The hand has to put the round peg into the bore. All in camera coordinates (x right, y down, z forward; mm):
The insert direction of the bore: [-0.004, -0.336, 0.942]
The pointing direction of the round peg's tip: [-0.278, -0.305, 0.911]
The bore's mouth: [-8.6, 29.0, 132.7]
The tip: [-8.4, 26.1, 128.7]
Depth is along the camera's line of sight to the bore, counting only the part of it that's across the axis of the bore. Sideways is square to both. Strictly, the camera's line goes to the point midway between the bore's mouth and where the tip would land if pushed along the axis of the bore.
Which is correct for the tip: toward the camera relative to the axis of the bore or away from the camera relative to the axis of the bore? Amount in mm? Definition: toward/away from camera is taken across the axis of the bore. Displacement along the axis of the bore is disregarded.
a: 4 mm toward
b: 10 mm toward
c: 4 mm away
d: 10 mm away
a
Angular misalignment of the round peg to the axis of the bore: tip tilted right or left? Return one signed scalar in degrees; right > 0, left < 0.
-15.7
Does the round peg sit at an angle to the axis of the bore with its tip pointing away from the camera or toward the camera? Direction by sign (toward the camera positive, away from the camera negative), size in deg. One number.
-3.0
